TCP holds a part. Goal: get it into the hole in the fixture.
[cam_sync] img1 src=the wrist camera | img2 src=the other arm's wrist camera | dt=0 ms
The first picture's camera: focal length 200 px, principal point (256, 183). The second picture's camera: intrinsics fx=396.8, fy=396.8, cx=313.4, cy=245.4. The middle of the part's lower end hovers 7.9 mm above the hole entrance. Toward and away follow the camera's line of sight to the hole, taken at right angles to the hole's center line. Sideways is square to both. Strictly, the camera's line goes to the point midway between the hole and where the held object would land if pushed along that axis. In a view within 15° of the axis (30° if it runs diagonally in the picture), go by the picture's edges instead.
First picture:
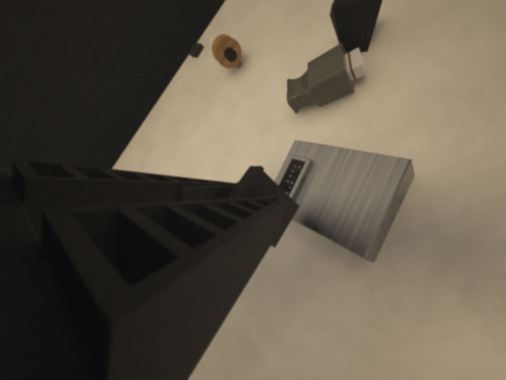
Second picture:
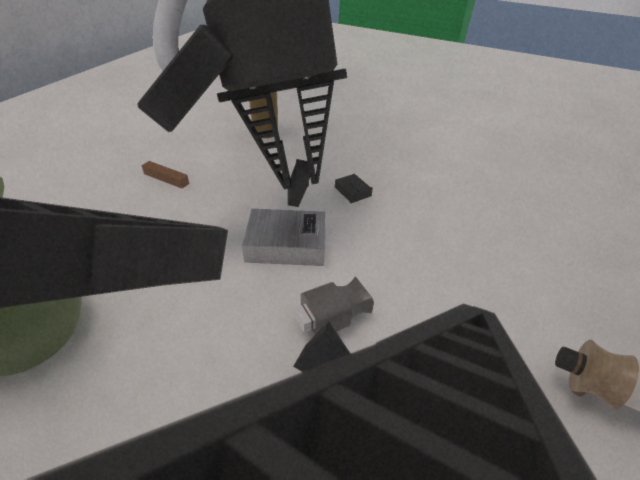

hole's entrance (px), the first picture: (289, 178)
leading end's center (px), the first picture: (282, 224)
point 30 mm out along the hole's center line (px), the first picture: (253, 152)
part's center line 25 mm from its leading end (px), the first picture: (243, 191)
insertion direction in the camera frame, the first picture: [0.63, 0.35, 0.70]
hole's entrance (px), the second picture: (309, 223)
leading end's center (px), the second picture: (292, 195)
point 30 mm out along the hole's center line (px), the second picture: (310, 189)
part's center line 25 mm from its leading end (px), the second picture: (301, 173)
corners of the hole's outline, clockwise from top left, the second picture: (304, 213), (316, 214), (315, 233), (302, 232)
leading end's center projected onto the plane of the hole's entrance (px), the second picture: (293, 204)
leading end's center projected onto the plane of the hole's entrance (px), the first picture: (291, 227)

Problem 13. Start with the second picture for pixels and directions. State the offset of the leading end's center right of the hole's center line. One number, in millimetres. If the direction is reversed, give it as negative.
-12.2

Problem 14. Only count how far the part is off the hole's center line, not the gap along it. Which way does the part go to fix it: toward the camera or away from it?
Toward the camera, 23.1 mm.

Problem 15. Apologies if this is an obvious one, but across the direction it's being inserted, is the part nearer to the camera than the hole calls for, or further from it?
further

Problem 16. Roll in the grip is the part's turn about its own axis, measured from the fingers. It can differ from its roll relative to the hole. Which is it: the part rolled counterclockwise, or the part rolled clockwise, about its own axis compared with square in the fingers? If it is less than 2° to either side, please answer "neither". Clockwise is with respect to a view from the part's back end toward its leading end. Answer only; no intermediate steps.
clockwise

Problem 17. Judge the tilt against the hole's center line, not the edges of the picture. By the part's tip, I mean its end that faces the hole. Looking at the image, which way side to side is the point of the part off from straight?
Left

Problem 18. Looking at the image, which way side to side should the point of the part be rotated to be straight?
Right

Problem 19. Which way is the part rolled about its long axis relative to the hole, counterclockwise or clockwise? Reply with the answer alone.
counterclockwise

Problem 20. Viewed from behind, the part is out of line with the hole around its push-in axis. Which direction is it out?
Counterclockwise

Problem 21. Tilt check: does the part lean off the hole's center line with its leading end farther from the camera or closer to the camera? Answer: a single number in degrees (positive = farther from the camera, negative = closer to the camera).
15

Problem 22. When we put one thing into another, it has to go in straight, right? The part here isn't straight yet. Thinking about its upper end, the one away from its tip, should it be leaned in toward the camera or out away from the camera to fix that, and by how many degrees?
Out away from the camera, 15 degrees.

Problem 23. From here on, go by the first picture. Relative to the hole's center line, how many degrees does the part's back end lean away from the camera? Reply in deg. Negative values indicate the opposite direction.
18
